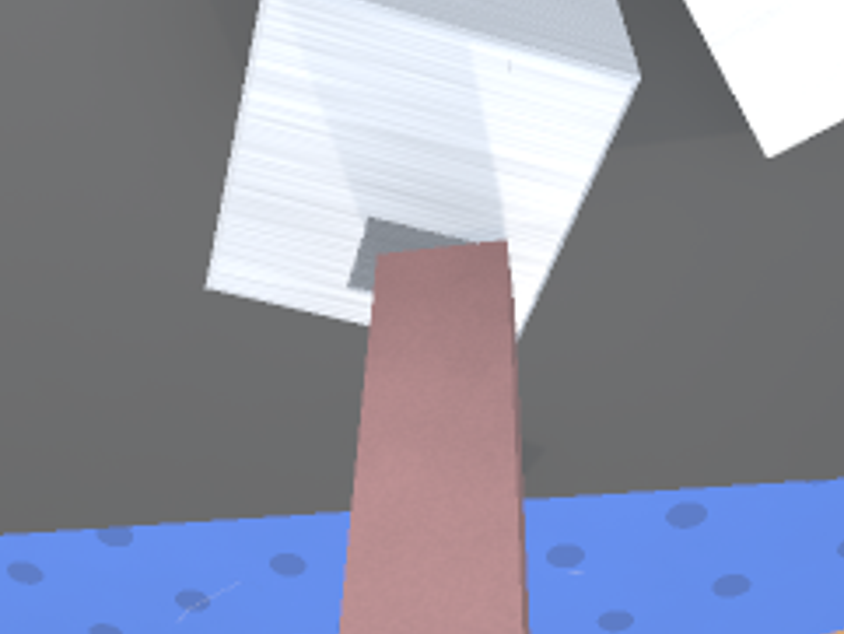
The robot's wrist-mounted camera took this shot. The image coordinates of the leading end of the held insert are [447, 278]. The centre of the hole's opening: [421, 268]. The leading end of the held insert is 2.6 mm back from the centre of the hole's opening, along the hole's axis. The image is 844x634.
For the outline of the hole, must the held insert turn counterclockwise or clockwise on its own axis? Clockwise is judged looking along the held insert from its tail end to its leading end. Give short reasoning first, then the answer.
Across its leading end, its midline runs from [389, 284] to [506, 271]
Matched to the hole, that would run from [390, 263] to [503, 292]
So it's rolled about 25° counterclockwise
Final answer: clockwise

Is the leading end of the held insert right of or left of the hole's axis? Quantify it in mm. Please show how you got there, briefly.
Leading end at [447, 278], hole at [421, 268]
Gap along the axis ≈ 2.6 mm
Pushed straight in, it lands at [447, 268]
Its miss has a component of 25.9 px right
Scale that way ≈ 6.17 px/mm
Offset = 25.9 / 6.17 = 4.2 mm
Final answer: right, 4.2 mm

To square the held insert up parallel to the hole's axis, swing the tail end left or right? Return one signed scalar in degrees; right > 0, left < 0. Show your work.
Leading end at [447, 278]
50 mm back along its center line: [441, 523]
If it were straight, that would be at [452, 513]
The difference has a component of 11.2 px left
At about 7.9 px/mm, that's 11.2 / 7.9 = 1.4 mm
Its tail end leans asin(1.4 / 50) = 2° that way, so its leading end points right
Final answer: +2

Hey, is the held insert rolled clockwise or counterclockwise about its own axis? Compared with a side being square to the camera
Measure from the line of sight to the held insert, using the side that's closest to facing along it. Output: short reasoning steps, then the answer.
Across its leading end, its midline runs from [389, 284] to [506, 271]
Square to the camera, that would run from [388, 277] to [506, 278]
So it's rolled about 9° counterclockwise
Final answer: counterclockwise

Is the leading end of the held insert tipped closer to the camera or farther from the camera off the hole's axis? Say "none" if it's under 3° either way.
none
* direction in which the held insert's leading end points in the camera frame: [0.07, -0.72, 0.69]
